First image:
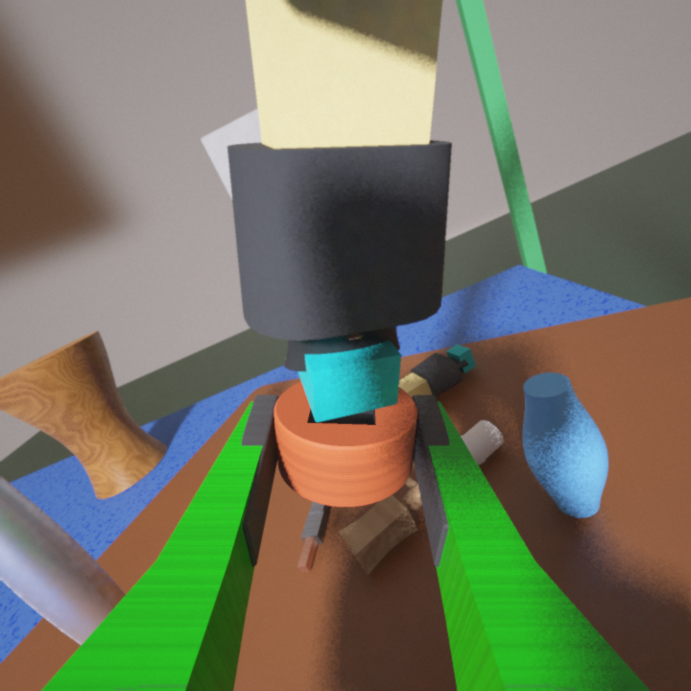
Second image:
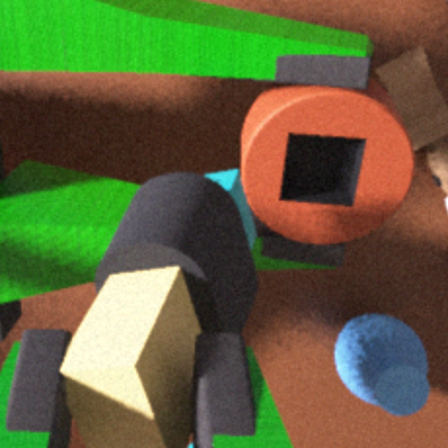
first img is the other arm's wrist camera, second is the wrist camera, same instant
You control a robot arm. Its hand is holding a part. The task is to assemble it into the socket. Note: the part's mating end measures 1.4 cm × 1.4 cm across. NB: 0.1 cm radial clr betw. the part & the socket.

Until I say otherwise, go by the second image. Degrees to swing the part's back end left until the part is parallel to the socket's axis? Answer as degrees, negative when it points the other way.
-9
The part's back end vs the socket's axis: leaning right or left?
left
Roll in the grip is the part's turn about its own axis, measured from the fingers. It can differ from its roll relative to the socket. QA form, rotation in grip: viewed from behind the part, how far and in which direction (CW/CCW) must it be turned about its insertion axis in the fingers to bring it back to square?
20° CW
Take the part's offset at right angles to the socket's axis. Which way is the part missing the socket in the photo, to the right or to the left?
It's missing it to the left.
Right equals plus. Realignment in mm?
21.8 mm
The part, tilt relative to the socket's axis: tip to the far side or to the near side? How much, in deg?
far side, 2°
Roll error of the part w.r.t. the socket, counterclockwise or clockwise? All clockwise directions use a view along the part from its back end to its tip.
counterclockwise
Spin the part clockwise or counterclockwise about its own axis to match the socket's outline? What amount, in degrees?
clockwise, 20°
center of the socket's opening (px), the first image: (343, 405)
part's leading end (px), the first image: (344, 389)
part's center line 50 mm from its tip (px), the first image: (339, 15)
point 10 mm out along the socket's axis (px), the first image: (343, 369)
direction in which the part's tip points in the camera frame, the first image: [0.01, 0.85, 0.52]
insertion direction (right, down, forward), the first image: [-0.01, 0.93, 0.37]
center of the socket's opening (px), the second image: (321, 170)
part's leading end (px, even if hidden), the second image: (213, 206)
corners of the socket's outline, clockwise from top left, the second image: (288, 132), (367, 138), (353, 206), (278, 200)
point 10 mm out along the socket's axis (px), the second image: (325, 192)
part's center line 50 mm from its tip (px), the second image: (140, 371)
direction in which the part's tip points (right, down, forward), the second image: [0.27, -0.49, 0.83]
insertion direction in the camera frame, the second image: [0.10, -0.51, 0.85]
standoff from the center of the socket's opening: 16.8 mm
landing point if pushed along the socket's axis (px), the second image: (216, 167)
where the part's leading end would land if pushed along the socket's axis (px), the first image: (344, 465)
